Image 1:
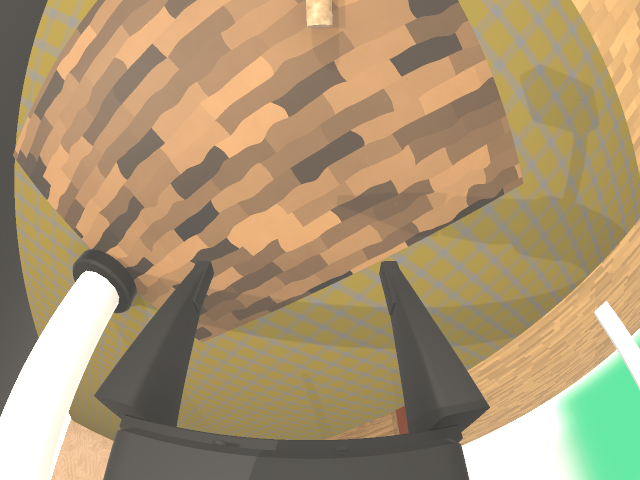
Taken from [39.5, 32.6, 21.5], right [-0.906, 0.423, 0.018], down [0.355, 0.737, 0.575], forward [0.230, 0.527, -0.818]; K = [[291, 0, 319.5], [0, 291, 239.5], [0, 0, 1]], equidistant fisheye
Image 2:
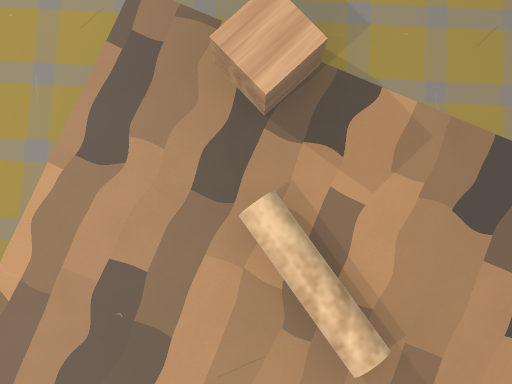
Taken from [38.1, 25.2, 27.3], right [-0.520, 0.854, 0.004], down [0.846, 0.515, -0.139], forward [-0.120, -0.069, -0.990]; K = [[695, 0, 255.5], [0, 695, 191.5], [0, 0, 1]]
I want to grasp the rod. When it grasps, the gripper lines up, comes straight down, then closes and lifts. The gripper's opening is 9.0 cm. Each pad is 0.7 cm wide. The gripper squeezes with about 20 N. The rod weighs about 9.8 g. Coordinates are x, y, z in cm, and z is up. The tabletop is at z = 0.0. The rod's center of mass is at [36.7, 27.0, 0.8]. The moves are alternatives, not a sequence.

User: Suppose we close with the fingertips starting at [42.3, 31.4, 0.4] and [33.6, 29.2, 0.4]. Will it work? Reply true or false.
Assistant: false

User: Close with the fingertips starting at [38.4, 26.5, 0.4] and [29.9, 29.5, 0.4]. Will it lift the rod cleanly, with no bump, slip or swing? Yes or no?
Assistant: Yes
